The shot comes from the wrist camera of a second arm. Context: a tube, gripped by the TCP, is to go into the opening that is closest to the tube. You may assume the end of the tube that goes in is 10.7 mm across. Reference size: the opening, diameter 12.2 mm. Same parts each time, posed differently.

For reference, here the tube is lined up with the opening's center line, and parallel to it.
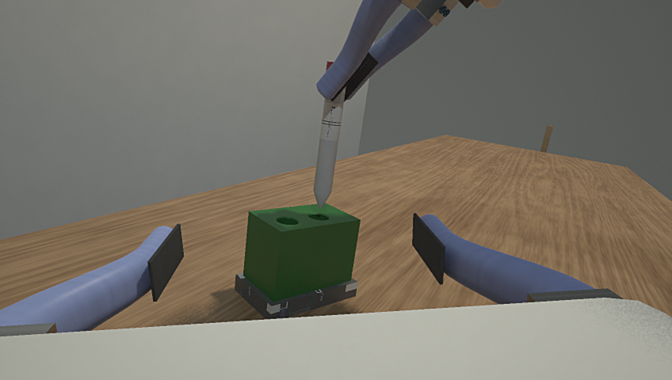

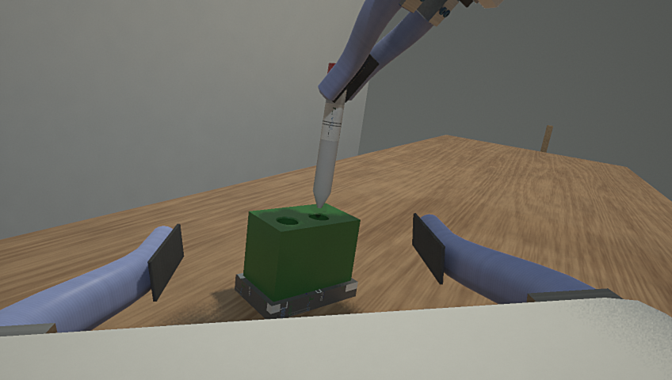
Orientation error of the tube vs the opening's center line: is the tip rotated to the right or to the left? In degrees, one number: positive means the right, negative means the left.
-1

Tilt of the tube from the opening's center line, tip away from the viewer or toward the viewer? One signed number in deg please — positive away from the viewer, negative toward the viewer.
-2

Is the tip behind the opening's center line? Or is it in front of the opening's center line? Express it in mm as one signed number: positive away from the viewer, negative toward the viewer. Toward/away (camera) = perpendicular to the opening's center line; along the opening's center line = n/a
0.0

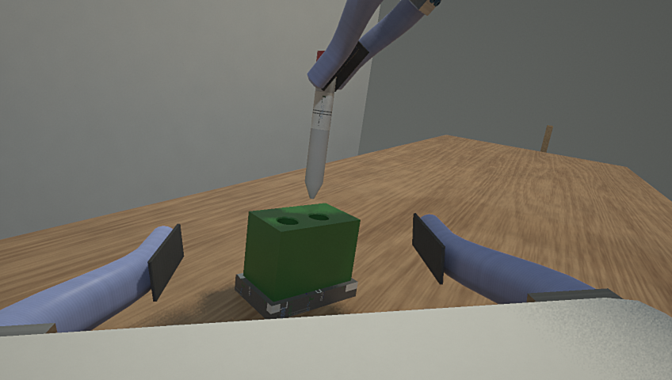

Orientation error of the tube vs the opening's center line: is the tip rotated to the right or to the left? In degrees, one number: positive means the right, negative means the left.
0

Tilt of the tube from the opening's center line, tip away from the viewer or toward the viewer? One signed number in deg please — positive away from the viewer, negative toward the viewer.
-3

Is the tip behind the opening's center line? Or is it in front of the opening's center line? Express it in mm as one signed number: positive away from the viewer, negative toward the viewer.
-1.5

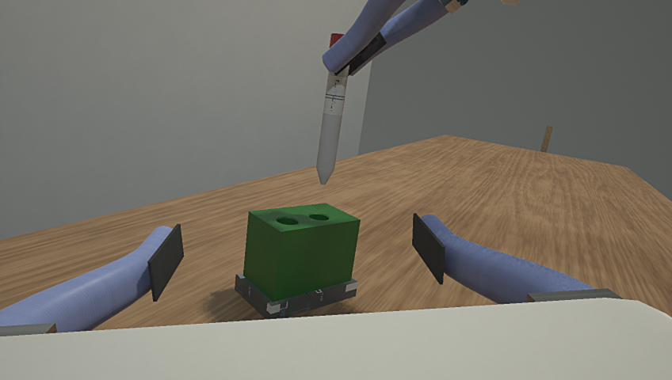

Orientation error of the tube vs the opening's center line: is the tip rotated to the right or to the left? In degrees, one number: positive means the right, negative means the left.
0

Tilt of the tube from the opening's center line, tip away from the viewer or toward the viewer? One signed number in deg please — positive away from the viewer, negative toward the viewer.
-1

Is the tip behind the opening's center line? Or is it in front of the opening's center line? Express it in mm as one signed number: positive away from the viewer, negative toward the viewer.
-1.9

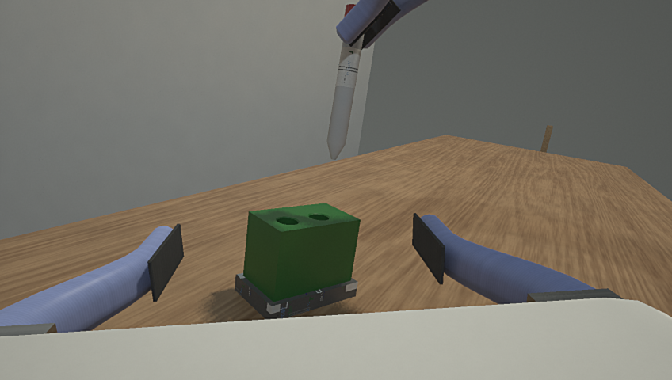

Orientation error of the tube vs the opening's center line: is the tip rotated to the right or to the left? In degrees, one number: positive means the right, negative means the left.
-2

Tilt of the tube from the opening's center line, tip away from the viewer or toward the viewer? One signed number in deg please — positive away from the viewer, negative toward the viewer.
-3

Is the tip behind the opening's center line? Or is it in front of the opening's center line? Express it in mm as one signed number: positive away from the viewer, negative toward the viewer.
-2.3

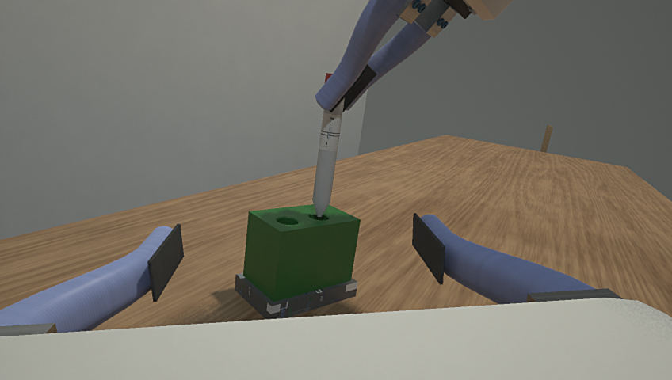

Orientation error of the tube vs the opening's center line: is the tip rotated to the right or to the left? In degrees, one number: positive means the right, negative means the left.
0

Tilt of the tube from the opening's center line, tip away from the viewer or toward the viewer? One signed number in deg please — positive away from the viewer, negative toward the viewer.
0

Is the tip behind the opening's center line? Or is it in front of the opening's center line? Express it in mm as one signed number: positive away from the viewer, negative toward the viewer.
+0.1

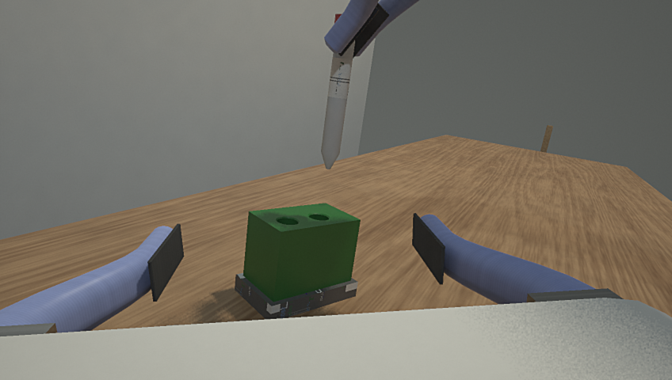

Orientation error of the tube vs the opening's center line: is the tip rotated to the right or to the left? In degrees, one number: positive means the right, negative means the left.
0

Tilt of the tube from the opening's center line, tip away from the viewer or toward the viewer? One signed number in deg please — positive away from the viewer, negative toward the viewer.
+2

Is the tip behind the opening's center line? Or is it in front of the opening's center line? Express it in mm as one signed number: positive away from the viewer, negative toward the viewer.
-1.7

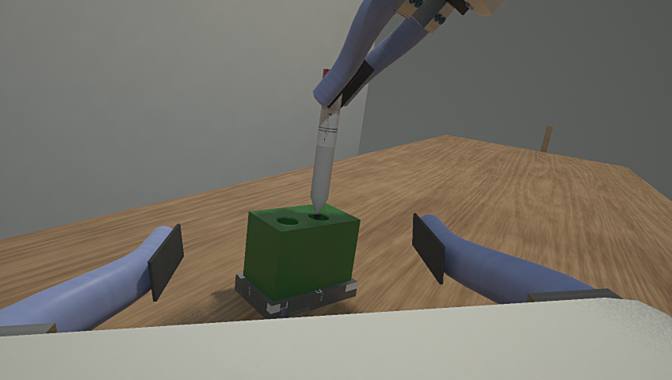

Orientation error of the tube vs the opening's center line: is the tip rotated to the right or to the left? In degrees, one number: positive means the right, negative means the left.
0

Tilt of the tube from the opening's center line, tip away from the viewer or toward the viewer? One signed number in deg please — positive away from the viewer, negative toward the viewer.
0

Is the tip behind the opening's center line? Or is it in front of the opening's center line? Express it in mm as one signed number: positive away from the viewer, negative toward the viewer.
+0.8
